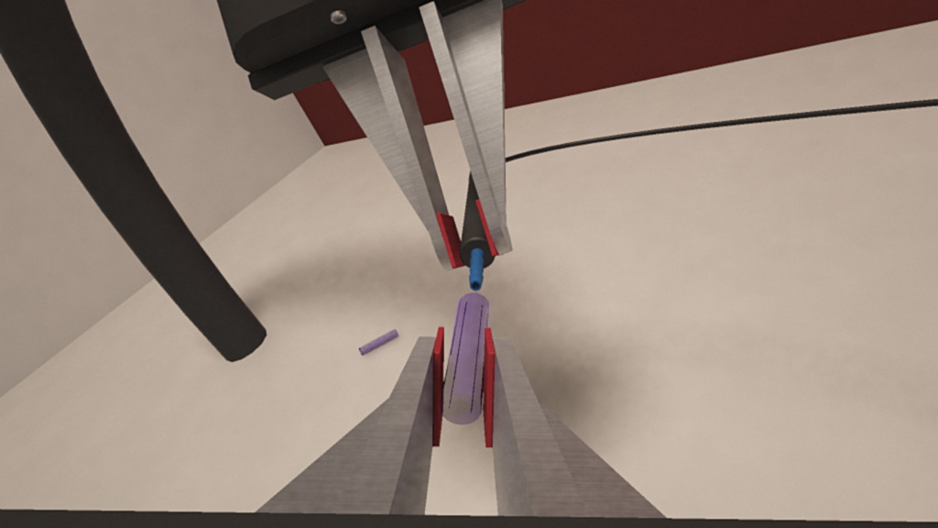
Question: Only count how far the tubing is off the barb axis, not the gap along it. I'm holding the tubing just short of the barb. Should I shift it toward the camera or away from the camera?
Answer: I should shift it toward the camera.
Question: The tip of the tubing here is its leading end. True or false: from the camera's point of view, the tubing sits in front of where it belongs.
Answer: False
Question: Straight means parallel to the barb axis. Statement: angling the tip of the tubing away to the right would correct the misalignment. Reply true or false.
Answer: false
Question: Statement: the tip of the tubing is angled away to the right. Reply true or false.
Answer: true
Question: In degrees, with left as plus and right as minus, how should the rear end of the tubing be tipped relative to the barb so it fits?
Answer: -2°
